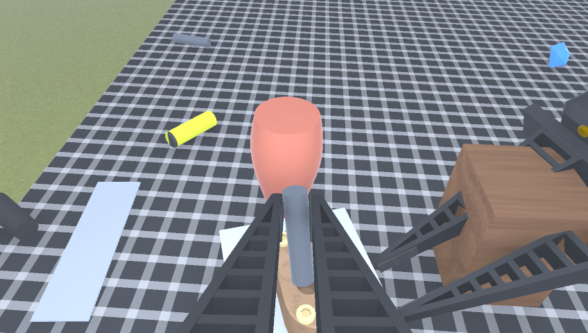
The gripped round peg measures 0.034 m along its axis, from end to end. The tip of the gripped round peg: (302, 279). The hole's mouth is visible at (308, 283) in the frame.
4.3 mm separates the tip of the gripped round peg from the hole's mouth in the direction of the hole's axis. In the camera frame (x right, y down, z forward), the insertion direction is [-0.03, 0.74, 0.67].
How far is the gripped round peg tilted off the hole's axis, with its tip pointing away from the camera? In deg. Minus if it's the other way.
-18
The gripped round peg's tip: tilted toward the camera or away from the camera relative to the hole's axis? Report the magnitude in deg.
toward, 18°
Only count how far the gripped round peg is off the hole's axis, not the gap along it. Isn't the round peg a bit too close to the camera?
Yes
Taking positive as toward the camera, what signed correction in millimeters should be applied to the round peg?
-1.4 mm
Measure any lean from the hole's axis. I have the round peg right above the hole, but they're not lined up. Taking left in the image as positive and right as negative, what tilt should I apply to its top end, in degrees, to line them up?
-8°
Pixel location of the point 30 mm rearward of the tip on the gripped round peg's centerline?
(295, 202)
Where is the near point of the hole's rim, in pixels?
(307, 293)
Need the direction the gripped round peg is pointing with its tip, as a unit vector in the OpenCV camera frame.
[0.08, 0.92, 0.39]
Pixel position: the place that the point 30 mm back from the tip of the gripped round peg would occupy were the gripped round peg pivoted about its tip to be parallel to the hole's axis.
(307, 222)
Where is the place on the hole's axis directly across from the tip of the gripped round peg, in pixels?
(308, 276)
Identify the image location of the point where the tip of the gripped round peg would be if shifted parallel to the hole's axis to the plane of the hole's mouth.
(302, 286)
